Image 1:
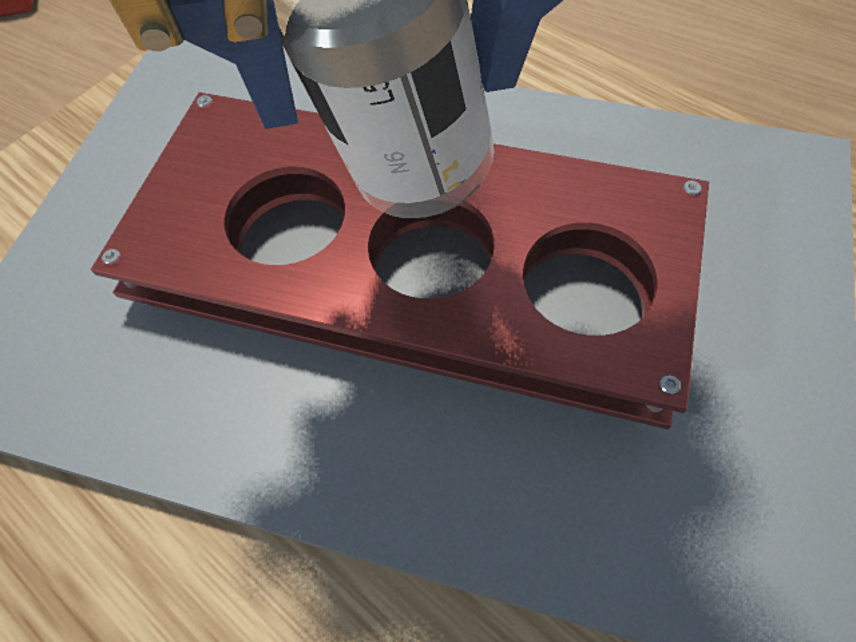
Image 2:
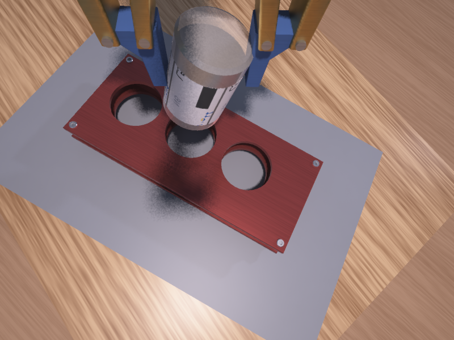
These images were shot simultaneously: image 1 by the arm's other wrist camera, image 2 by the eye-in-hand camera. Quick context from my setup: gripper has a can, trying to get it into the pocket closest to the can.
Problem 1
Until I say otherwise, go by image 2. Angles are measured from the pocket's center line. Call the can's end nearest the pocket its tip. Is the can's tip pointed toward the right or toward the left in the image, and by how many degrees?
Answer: Toward the left, 10.2°
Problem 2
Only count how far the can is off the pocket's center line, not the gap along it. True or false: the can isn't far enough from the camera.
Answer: False
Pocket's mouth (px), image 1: x=430, y=243
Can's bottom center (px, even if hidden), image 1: x=424, y=162
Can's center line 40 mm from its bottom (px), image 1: x=381, y=40
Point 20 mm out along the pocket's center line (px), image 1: x=427, y=204
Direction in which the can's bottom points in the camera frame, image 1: [0.21, 0.41, 0.89]
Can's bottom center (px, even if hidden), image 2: x=192, y=105
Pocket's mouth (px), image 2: x=191, y=133
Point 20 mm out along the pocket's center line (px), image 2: x=191, y=121
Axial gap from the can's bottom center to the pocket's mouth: 0.0394 m
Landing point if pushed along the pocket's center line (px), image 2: x=191, y=132
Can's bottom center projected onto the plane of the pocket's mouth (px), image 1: x=430, y=247
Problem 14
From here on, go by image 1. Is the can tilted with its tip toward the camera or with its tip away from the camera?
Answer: It's tilted 2.4° with its tip away from the camera.
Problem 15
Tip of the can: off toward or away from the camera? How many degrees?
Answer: Away, 2.4°
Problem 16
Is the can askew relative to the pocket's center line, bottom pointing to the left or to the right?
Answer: Right
